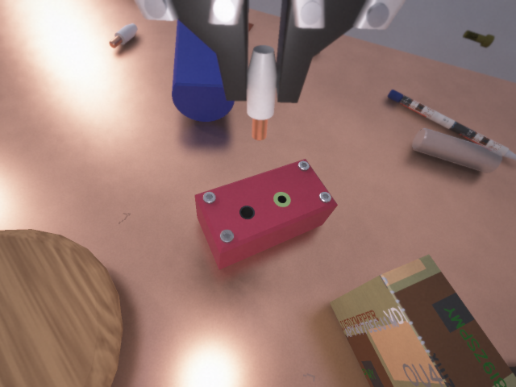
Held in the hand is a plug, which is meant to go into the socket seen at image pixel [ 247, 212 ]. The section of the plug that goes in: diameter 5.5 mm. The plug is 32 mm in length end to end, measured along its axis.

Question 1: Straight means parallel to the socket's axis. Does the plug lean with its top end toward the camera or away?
away

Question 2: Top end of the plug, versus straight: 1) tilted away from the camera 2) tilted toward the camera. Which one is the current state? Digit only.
1

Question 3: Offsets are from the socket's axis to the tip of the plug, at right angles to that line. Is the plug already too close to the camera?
No

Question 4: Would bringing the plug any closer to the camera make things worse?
No

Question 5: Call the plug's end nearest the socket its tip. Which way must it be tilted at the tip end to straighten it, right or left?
left

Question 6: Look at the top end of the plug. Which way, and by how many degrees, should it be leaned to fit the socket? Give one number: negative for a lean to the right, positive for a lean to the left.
-7°
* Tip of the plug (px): [259, 137]
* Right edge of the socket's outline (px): [253, 213]
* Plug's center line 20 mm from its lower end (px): [261, 87]
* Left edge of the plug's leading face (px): [254, 136]
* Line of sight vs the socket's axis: 28°

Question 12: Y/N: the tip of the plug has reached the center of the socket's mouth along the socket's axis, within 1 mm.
No
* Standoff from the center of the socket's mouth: 39.0 mm
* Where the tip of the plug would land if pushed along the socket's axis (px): [248, 192]
